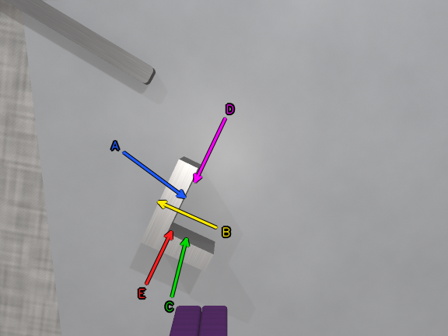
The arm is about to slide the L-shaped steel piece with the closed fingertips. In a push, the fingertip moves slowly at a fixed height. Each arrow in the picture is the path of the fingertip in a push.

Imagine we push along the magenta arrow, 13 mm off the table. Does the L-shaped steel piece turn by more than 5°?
No
